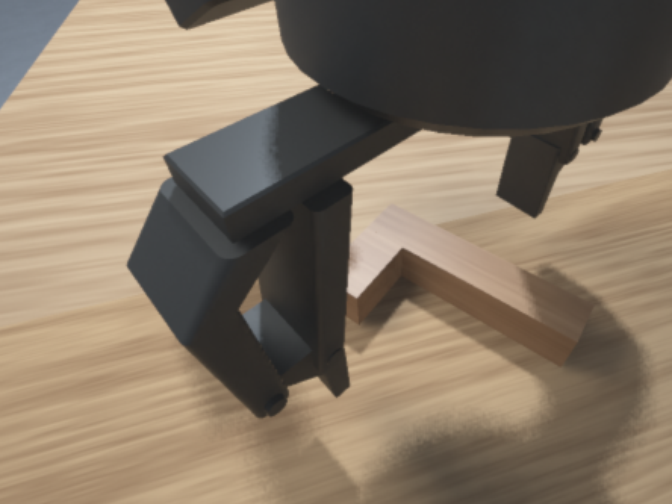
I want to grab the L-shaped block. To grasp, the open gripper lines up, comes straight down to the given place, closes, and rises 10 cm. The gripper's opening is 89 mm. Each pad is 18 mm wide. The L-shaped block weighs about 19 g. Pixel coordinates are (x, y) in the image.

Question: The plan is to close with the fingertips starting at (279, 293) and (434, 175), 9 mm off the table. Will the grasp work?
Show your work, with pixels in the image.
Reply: Way in: clear.
The fingers overlap it by 9 mm from their tips.
They meet a corner or a slope.
That's too steep for friction to hold.
Answer: No
